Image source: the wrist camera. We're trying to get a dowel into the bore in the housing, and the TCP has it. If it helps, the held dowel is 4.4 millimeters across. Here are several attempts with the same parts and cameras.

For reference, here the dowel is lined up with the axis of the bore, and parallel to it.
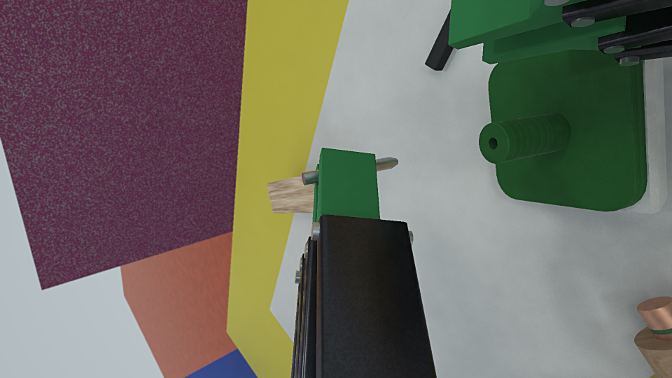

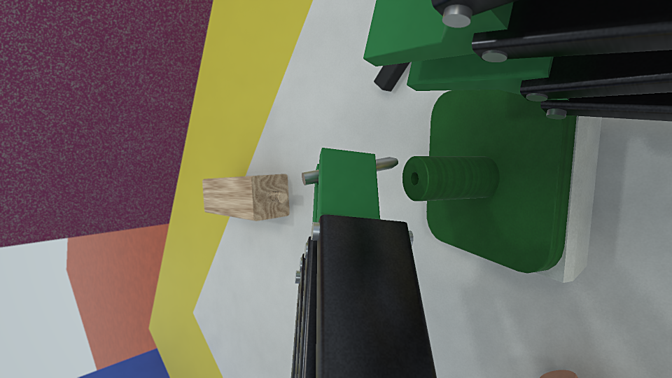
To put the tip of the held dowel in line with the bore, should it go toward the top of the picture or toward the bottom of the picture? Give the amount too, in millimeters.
down, 6.3 mm
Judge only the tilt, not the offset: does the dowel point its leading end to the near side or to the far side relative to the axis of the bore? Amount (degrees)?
near side, 4°
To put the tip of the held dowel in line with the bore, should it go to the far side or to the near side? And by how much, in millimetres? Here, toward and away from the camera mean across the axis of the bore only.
near side, 3.6 mm
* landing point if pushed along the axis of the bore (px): [408, 161]

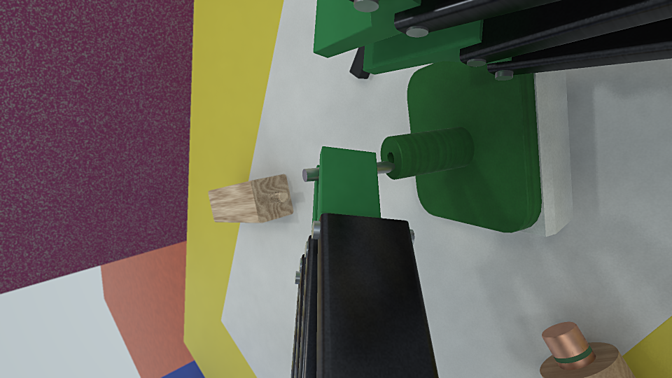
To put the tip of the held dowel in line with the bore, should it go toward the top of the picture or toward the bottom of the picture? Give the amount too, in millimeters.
up, 3.1 mm
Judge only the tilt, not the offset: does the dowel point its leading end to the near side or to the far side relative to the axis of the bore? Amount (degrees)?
far side, 6°
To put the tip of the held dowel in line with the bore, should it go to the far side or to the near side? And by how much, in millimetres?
far side, 1.7 mm
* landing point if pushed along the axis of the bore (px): [394, 166]

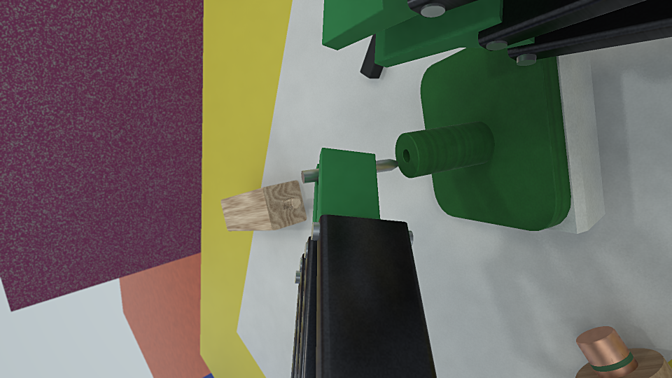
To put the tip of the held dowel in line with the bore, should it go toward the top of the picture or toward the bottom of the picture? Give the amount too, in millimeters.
up, 2.2 mm
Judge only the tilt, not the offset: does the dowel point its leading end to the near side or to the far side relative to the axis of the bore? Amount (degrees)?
0°
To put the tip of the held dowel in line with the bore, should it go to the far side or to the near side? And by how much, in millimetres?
near side, 2.7 mm
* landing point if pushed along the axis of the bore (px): [403, 162]

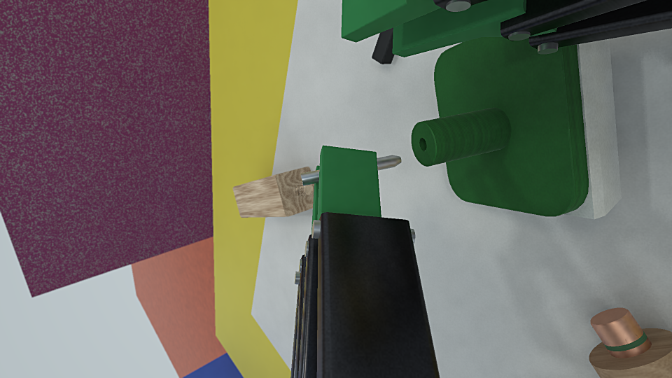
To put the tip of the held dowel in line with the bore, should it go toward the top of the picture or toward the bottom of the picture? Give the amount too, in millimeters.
up, 3.6 mm
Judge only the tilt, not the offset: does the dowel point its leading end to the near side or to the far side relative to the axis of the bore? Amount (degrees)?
near side, 10°
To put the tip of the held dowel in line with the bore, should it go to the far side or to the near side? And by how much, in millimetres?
far side, 0.5 mm
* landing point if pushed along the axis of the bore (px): [425, 154]
